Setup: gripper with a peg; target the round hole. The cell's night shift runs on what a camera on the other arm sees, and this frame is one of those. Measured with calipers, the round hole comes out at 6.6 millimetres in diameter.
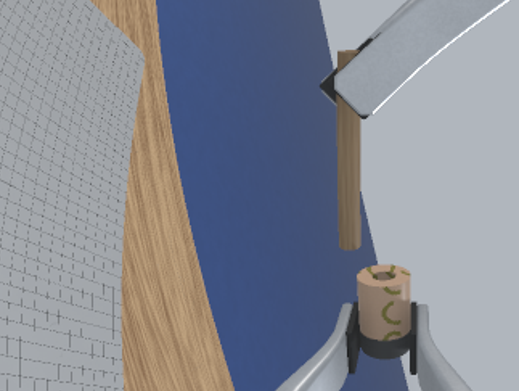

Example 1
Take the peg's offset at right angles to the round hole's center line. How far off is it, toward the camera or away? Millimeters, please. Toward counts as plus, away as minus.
-9.6 mm
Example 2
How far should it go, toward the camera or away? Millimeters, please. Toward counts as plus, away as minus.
+9.6 mm
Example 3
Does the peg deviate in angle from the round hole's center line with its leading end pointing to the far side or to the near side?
far side
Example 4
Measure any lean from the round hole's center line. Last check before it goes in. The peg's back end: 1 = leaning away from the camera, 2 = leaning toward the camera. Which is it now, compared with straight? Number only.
2
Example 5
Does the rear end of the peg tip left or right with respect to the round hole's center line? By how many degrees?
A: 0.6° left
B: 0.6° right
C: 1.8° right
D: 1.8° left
C
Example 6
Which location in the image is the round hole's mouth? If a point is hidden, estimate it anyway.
[383, 275]
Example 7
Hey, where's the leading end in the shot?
[349, 245]
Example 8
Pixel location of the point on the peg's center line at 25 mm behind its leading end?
[348, 165]
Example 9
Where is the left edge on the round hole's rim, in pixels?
[372, 275]
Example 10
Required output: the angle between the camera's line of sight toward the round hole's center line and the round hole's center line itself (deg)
65.7°
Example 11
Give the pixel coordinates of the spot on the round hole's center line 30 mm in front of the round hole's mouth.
[381, 171]
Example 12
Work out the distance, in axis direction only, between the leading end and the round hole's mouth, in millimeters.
5.8 mm
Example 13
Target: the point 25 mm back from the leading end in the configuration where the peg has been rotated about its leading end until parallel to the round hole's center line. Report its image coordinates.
[346, 162]
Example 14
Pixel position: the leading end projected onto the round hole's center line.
[383, 256]
